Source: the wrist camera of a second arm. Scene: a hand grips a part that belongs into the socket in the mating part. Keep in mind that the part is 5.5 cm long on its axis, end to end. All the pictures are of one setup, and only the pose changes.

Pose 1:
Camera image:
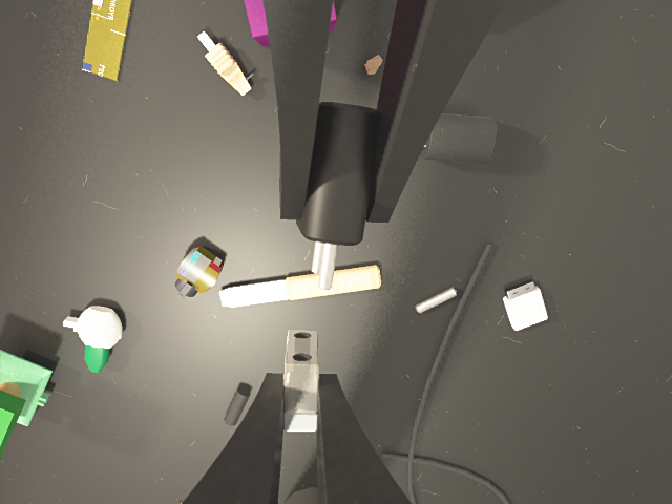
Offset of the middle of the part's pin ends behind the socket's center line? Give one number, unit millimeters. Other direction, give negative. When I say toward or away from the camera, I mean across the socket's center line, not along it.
-0.8
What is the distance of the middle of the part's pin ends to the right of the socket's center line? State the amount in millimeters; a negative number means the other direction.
5.5
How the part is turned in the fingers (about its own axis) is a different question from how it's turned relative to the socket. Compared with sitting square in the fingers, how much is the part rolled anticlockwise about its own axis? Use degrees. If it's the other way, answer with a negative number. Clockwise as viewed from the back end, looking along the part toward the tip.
0
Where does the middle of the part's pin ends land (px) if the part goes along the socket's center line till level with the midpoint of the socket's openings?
(318, 347)

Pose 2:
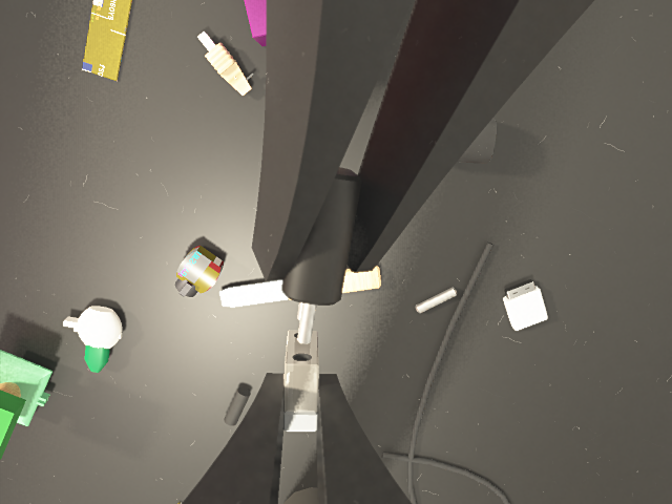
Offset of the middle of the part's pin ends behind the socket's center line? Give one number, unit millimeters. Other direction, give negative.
0.1
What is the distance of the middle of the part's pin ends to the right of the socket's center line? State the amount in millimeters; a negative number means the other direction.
0.1
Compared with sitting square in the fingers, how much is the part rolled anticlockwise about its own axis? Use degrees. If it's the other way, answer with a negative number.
-25
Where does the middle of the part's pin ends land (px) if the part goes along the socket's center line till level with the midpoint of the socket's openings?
(302, 345)

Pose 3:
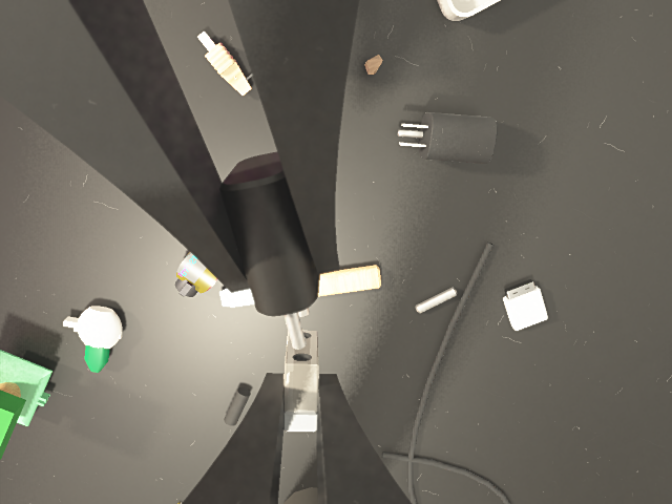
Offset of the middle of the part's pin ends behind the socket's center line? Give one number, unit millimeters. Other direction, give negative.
-6.3
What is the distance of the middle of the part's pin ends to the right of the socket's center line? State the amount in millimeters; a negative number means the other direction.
-0.3
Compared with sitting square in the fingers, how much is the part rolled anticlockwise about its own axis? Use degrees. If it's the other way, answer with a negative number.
-5
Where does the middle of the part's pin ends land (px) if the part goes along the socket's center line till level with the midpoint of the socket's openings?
(301, 353)

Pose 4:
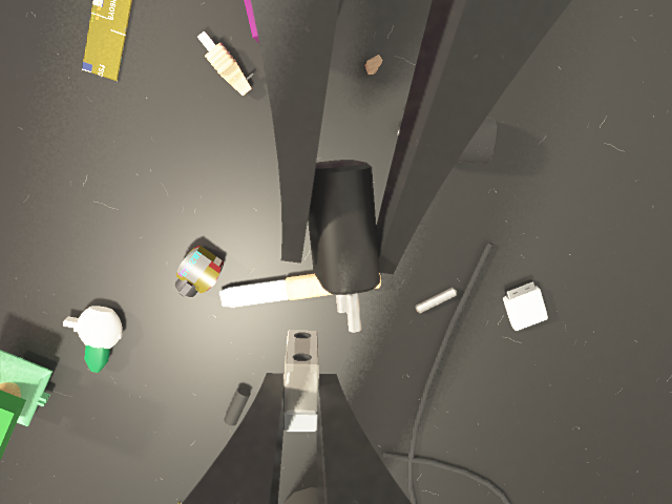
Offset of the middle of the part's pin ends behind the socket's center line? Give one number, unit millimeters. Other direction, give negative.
7.1
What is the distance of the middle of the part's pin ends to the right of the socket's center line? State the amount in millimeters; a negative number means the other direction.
15.8
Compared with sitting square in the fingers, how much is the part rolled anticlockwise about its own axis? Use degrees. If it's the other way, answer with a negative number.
8
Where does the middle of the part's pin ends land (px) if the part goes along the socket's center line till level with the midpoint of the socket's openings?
(348, 339)

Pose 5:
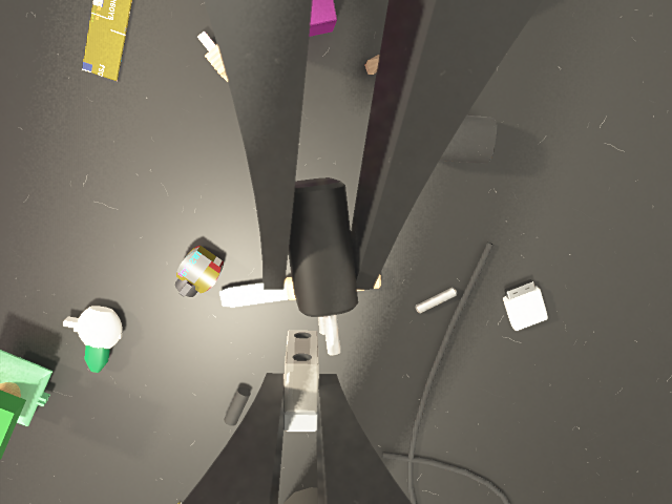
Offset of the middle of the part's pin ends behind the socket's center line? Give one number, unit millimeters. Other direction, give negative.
0.6
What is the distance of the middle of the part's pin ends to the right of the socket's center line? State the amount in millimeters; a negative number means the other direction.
9.4
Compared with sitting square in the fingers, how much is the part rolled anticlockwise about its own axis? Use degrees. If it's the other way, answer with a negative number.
0
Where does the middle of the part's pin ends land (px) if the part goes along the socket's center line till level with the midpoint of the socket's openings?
(330, 345)

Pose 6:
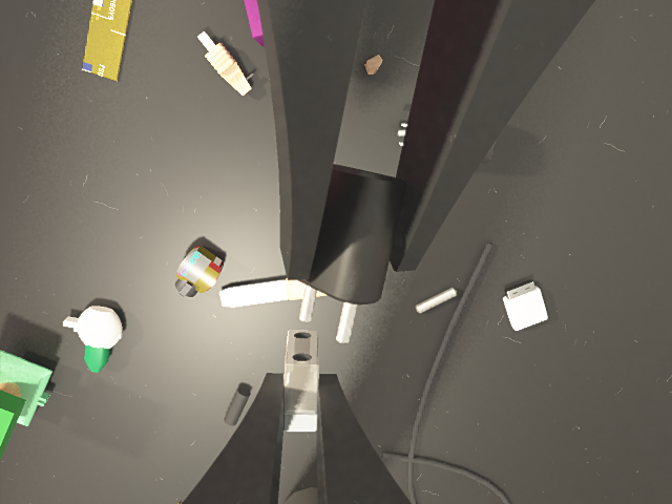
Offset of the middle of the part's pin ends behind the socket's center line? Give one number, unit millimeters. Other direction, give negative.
-0.5
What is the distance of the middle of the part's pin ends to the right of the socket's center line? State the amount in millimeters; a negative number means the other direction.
6.8
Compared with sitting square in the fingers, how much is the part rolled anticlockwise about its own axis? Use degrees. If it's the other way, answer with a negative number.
28
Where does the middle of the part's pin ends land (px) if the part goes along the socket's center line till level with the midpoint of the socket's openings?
(322, 346)

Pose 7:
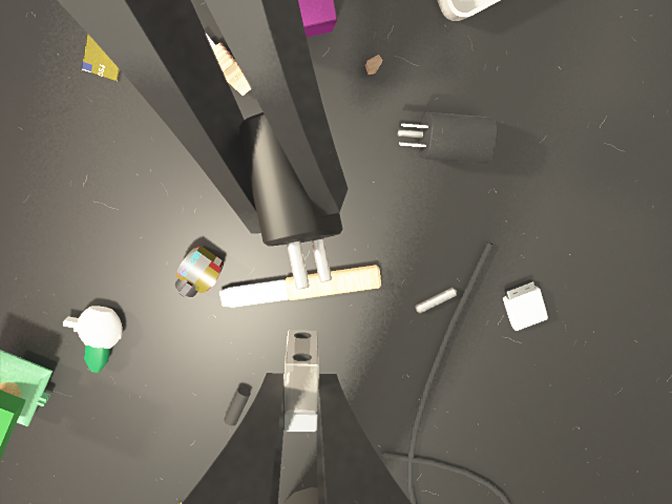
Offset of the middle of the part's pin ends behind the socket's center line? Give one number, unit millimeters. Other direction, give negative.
0.3
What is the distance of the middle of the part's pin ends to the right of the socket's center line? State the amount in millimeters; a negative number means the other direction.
3.7
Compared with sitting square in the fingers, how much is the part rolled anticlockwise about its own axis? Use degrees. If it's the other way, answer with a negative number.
0
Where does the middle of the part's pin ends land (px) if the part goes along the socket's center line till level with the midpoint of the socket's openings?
(313, 345)

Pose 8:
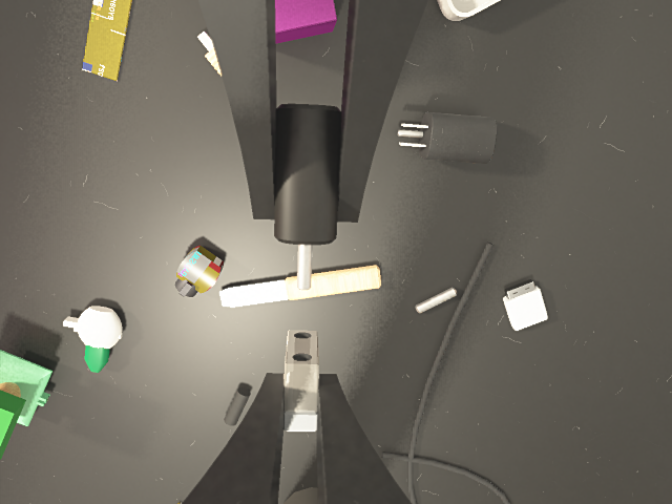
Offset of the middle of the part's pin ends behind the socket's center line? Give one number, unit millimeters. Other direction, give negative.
0.0
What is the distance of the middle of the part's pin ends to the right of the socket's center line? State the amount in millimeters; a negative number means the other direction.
0.0
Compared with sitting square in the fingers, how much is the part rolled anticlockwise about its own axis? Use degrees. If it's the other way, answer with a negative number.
0
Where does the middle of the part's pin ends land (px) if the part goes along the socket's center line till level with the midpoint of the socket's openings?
(302, 345)
